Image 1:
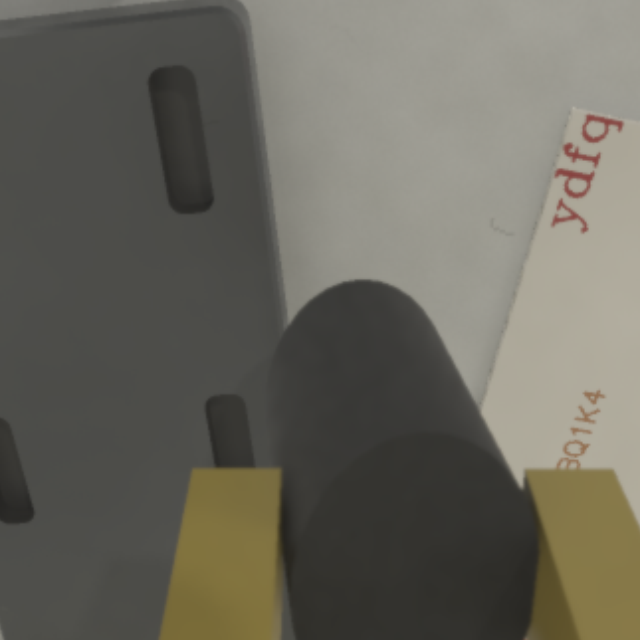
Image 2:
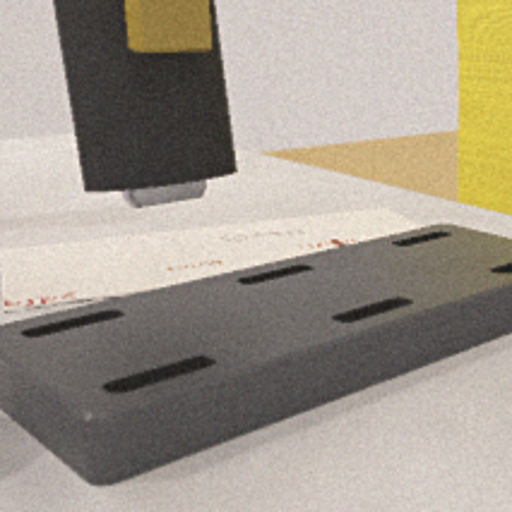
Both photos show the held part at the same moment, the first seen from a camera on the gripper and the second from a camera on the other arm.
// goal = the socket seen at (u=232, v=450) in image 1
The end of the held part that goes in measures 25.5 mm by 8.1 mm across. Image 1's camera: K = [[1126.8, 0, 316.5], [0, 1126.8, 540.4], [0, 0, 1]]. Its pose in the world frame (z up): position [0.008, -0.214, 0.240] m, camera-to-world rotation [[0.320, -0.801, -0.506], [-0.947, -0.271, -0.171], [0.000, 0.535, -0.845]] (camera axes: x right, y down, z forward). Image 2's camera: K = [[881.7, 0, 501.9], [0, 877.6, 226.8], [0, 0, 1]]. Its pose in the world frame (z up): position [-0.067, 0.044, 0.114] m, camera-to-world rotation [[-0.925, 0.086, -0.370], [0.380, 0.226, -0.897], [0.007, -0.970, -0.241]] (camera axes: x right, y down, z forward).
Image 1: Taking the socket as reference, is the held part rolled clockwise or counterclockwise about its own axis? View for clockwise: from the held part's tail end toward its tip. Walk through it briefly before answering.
Across its tip, its midline runs from [334, 394] to [373, 392]
Matched to the socket, that would run from [334, 396] to [373, 390]
So it's rolled about 6° clockwise
Answer: clockwise
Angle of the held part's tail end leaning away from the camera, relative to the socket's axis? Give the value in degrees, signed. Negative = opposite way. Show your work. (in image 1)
Tip at [353, 393]
50 mm back along its center line: [396, 532]
If it were straight, that would be at [363, 540]
The difference has a component of 8.9 px closer to the camera
At about 5.92 px/mm, that's 8.9 / 5.92 = 1.5 mm
Its tail end leans asin(1.5 / 50) = 2° that way, so its tip points farther from the camera
Answer: -2
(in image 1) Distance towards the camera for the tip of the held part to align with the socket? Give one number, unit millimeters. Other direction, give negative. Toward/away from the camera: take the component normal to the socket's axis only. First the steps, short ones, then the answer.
Image 1: tip at [353, 393], socket at [232, 450]
Image 2: tip at [167, 202], socket at [275, 274]
Let g be the gap along the axis, d the offset away from image 1's camera, and s the offset to the right in image 1
s ≈ 23.0 mm
In image 1 it looks -13.3 mm out along the axis: 0.47 g + 0.88 d - 0.09 s = -13.3
In image 2 it looks 25.2 mm out along the axis: 0.96 g + 0.11 d + 0.26 s = 25.2
Solving: g = 22.9 mm, d = -25.0 mm
Answer: -25.0
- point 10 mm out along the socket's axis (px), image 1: [229, 473]
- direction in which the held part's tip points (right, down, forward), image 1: [-0.10, -0.51, 0.85]
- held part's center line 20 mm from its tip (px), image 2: [157, 139]
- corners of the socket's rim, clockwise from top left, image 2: [232, 280], [302, 263], [317, 268], [247, 285]
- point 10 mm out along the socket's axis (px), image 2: [274, 244]
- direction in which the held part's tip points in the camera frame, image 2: [0.07, 0.98, 0.19]
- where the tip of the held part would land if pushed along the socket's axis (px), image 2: [173, 270]
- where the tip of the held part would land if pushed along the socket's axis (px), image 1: [350, 344]
